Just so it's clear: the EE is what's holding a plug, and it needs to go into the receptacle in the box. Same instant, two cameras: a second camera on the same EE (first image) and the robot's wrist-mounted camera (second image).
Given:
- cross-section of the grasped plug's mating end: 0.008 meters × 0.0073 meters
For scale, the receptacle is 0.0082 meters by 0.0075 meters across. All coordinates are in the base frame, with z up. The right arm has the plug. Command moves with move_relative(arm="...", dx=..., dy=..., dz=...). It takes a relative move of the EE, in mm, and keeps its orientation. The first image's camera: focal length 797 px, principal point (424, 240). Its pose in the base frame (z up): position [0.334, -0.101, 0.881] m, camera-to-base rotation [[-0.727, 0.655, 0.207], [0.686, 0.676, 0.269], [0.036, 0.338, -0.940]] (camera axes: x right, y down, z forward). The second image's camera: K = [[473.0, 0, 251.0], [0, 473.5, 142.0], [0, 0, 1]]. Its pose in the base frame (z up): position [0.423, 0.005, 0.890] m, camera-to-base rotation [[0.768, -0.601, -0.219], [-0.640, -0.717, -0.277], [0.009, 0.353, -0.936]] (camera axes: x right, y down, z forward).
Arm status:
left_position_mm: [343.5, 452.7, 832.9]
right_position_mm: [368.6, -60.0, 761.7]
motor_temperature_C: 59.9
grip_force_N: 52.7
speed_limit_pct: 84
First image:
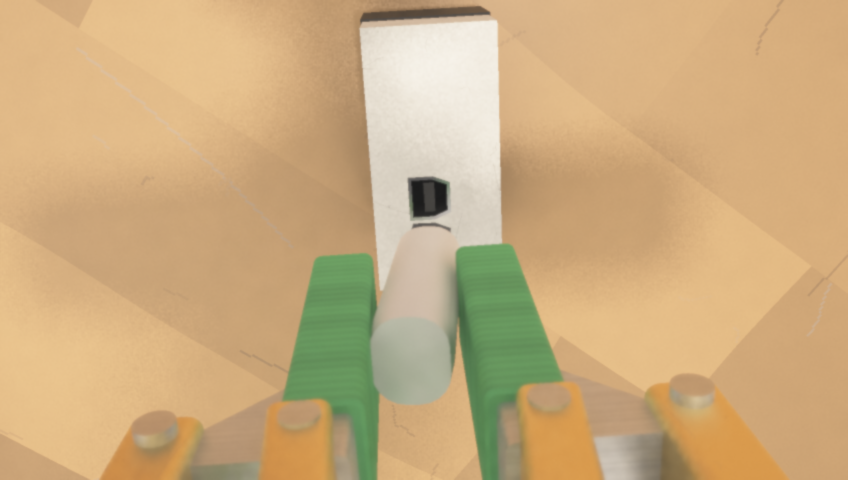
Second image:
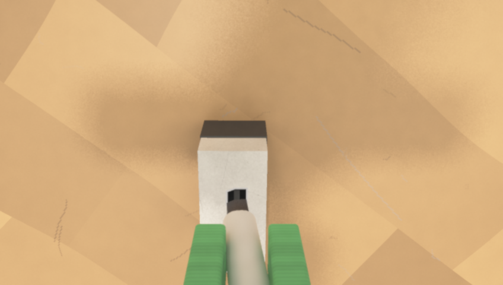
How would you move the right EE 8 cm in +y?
move_relative(arm="right", dx=0.0, dy=80.0, dz=0.0)
